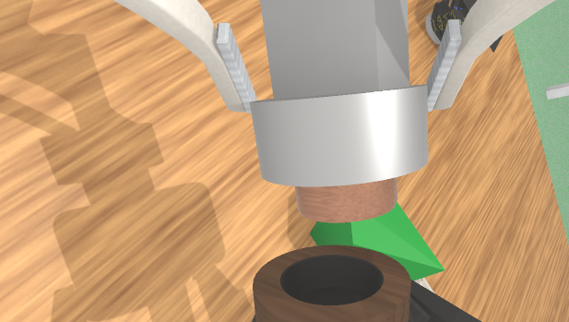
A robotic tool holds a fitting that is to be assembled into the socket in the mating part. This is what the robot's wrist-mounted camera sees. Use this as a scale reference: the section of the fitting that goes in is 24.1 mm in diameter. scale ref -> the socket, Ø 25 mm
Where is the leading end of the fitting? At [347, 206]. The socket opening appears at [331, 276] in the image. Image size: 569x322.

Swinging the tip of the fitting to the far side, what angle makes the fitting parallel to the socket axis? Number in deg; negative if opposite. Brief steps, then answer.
If it were straight, the fitting would be seen about 72° from end-on
It's seen about 73° from end-on
Its tail end leans 73 - 72 = 1° to the far side, so its tip points to the near side
Answer: 1

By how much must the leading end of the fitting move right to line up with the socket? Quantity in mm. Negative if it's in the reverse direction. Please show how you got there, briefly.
Tip at [347, 206], socket at [331, 276]
Gap along the axis ≈ 17.6 mm
Pushed straight in, it lands at [347, 271]
Its miss has a component of 15.6 px right
Scale that way ≈ 3.93 px/mm
Offset = 15.6 / 3.93 = 4.0 mm
Answer: -4.0

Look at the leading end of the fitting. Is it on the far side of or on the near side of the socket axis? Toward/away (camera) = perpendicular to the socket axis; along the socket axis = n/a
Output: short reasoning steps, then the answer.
Tip at [347, 206], socket at [331, 276]
Gap along the axis ≈ 17.6 mm
Pushed straight in, it lands at [347, 271]
Its miss has a component of 5.9 px to the far side
Scale that way ≈ 1.89 px/mm
Offset = 5.9 / 1.89 = 3.1 mm
Answer: far side

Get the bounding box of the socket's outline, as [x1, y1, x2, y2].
[282, 255, 381, 304]

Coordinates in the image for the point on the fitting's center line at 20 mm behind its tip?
[340, 121]

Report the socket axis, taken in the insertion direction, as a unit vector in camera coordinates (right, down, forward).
[0.01, 0.94, 0.35]

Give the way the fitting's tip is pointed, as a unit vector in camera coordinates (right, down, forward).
[0.09, 0.94, 0.33]
